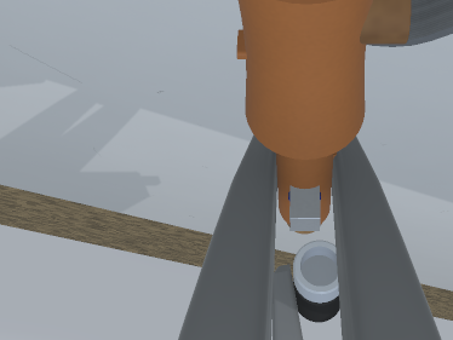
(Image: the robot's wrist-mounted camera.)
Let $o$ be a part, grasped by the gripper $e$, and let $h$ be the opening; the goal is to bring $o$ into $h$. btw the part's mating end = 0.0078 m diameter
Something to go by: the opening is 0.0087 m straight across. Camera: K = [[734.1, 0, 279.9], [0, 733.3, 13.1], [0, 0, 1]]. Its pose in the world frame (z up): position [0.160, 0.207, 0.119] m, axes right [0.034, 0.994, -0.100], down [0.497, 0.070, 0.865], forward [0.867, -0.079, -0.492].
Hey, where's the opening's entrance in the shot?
(320, 266)
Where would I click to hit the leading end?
(304, 216)
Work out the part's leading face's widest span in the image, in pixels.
38 px
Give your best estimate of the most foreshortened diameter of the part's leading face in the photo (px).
36 px
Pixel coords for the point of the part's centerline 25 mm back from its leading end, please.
(304, 156)
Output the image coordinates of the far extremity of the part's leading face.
(305, 198)
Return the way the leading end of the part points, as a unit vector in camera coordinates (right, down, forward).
[0.02, 0.64, 0.77]
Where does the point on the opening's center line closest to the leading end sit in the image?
(322, 239)
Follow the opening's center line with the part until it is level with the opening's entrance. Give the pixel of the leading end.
(303, 244)
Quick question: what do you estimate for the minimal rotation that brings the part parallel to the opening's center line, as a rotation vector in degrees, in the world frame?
[0, 2, 0]
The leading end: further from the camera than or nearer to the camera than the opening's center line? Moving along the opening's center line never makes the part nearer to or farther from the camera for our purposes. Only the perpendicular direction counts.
further
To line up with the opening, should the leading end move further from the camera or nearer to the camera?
nearer
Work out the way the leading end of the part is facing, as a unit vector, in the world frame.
[0.98, 0.01, 0.18]
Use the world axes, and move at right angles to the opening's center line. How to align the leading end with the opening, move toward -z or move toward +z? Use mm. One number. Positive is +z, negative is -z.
+4.4
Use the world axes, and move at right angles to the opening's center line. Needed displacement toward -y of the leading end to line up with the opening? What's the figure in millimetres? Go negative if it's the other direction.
-3.9
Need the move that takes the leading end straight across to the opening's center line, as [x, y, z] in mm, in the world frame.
[-0.6, 3.9, 4.4]
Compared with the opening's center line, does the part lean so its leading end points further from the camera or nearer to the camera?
nearer
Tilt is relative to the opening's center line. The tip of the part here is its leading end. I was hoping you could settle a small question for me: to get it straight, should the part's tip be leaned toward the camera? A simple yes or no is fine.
No
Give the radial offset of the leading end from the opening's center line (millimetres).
5.9 mm
